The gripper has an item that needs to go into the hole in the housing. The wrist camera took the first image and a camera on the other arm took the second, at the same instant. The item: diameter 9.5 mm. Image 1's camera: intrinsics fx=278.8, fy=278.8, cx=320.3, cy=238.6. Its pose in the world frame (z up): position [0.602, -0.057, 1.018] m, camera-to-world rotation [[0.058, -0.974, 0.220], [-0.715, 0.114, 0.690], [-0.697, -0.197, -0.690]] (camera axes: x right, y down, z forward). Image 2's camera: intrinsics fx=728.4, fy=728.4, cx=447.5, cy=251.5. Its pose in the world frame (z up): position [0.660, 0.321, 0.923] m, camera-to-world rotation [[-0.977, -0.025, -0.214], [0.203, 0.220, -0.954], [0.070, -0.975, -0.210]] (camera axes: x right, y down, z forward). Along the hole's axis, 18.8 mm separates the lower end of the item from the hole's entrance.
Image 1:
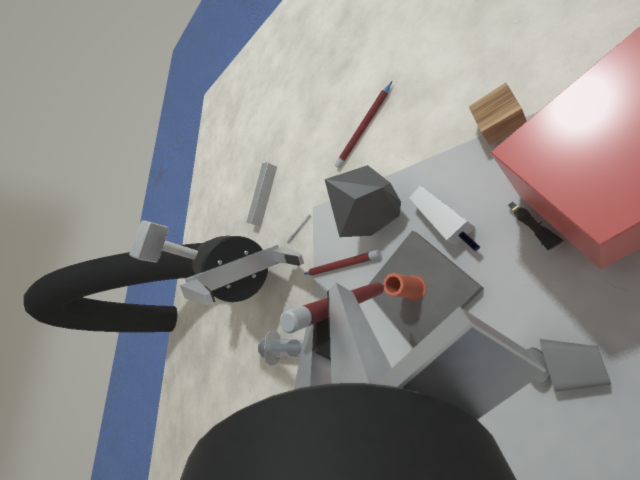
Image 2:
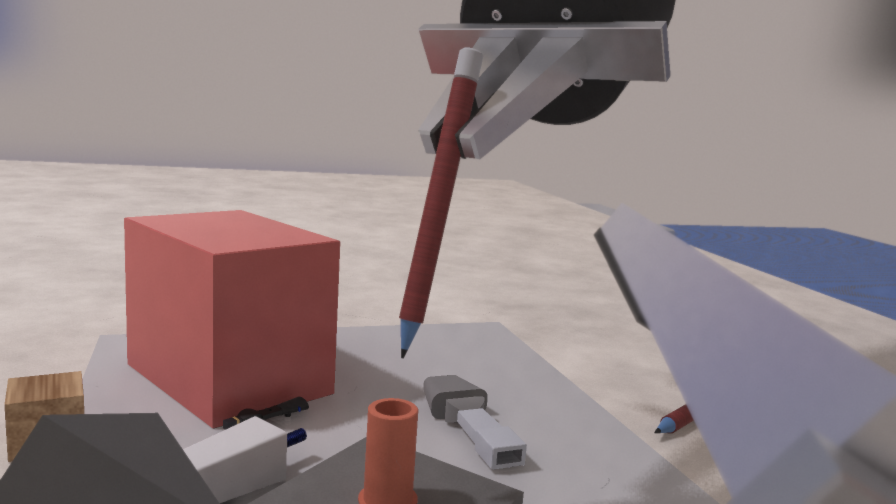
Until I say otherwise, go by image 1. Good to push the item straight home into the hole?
No. Tilt the item's rear end 10° up in the image and 14° farther from the camera, pivoting on its leading end. Shift the item 2.4 mm up in the image and 3.6 mm farther from the camera. Then push it straight in.
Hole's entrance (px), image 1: (392, 284)
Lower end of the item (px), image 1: (384, 286)
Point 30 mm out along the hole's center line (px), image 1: (372, 281)
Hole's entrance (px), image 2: (393, 408)
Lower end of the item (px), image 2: (402, 358)
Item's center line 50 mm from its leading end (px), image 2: (431, 230)
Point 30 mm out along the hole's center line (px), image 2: (397, 332)
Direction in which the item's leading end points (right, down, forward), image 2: [-0.22, 0.97, -0.04]
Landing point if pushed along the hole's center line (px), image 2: (399, 404)
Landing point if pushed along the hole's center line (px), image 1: (396, 287)
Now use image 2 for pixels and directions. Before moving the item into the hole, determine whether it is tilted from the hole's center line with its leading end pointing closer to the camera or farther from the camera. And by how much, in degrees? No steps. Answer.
Closer, 14°
